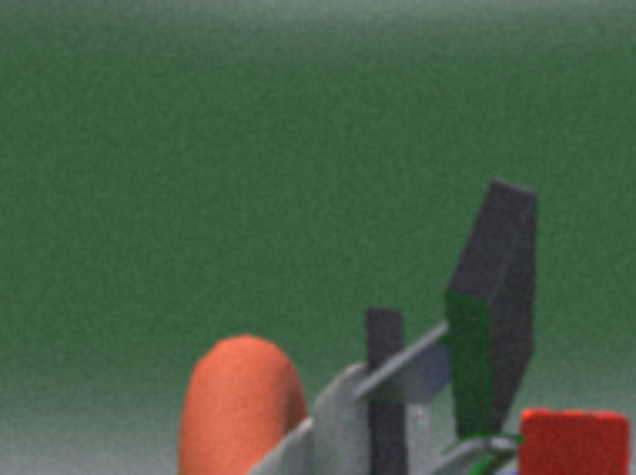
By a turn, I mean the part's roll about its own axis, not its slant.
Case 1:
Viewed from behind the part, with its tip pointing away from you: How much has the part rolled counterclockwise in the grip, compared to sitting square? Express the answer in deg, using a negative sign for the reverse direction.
+24
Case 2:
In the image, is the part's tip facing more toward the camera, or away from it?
Toward
